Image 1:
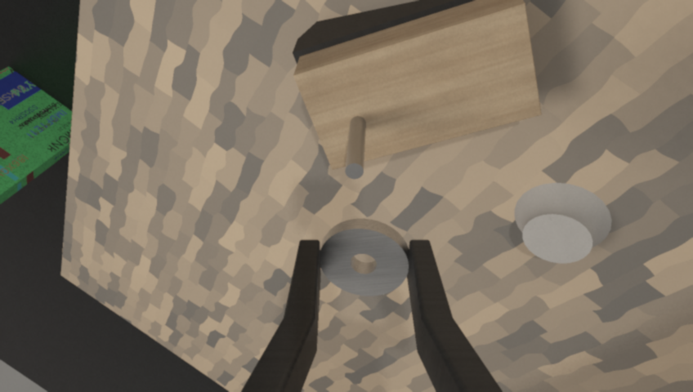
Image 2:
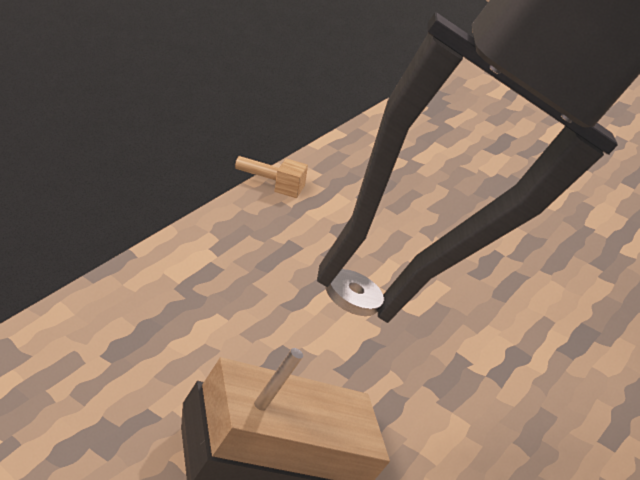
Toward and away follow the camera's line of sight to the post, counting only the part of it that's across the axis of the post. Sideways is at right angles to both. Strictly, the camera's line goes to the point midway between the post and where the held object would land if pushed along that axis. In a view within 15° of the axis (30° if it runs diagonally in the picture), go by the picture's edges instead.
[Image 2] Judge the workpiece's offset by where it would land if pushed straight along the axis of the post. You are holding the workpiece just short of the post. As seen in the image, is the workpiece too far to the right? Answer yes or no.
Yes
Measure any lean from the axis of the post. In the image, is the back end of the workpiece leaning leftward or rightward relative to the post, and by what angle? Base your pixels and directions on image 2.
Leftward, 5.8°
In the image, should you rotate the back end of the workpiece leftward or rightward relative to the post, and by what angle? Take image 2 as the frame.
Rightward, 5.8°
